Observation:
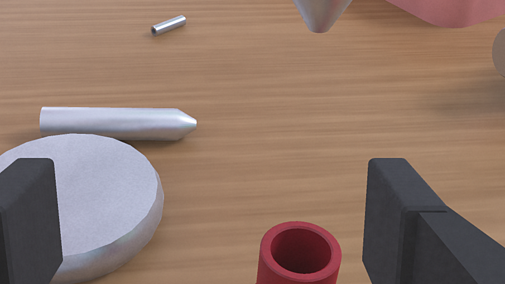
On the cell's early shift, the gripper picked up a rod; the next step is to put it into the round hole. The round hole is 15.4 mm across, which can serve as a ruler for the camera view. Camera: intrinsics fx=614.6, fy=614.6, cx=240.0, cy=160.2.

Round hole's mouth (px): (301, 248)
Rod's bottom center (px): (318, 28)
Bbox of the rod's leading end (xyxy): [308, 24, 329, 33]
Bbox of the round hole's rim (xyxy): [270, 227, 331, 272]
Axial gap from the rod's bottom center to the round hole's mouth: 56 mm
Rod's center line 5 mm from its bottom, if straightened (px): (322, 5)
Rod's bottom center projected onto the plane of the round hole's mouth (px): (290, 224)
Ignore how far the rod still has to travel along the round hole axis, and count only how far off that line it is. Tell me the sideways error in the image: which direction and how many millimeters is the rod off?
Left, 4 mm
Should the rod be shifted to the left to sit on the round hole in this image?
No
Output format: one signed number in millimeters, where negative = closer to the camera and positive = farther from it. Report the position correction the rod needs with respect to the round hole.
-8
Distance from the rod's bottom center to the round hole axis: 9 mm
